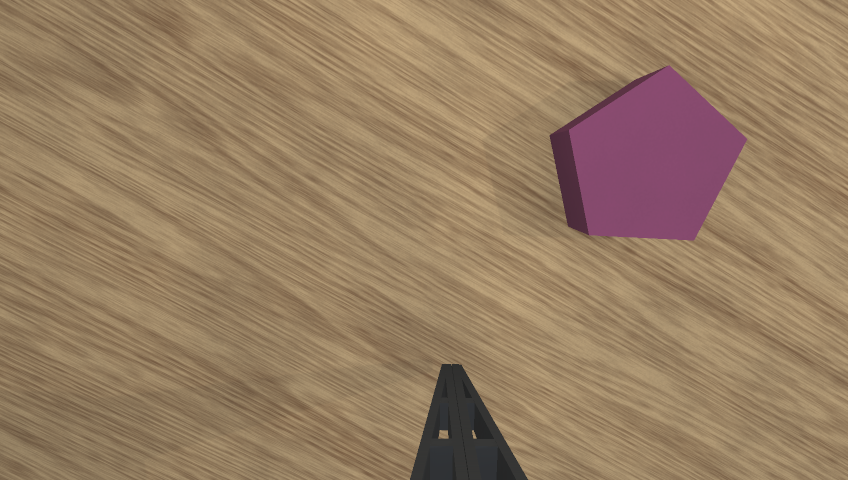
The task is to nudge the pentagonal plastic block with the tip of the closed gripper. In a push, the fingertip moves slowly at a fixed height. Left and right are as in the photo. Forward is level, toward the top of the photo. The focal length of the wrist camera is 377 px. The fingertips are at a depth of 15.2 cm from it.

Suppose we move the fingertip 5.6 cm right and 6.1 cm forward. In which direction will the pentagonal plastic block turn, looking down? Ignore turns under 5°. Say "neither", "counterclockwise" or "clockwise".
neither

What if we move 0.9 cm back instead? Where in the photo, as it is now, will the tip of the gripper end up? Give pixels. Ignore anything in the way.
[451, 390]
